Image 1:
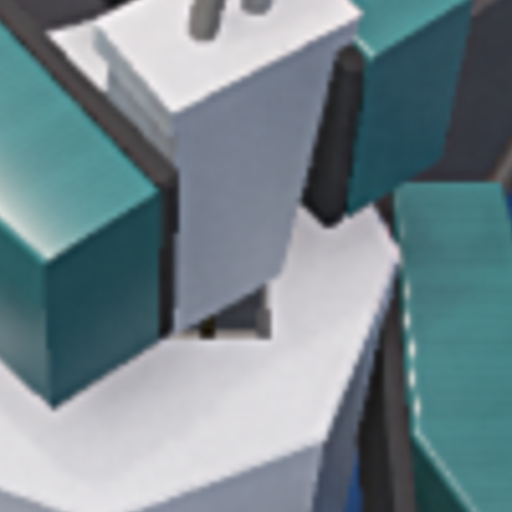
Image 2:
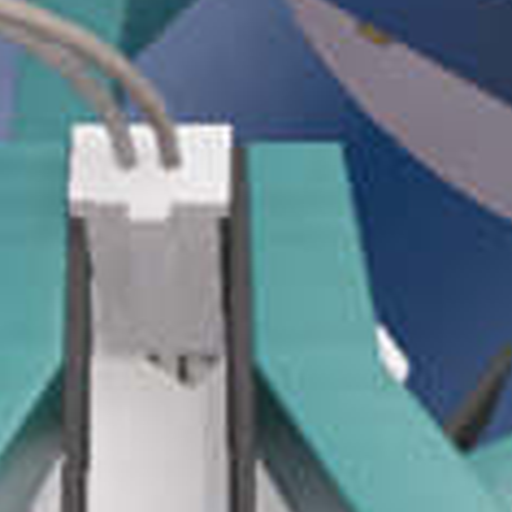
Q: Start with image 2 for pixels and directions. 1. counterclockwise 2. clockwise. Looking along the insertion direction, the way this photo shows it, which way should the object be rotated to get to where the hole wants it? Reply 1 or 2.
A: 2
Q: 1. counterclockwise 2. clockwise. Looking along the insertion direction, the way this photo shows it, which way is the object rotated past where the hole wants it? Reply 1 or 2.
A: 1
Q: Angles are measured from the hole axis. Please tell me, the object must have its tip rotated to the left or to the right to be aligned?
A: To the left.
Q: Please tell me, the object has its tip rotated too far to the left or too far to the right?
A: Too far to the right.
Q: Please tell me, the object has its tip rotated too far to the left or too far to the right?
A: Too far to the right.
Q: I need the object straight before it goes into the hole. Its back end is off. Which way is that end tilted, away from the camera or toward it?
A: Away from the camera.
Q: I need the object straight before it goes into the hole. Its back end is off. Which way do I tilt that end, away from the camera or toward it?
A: Toward the camera.
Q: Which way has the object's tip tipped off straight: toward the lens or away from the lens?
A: Toward the lens, by 2°.
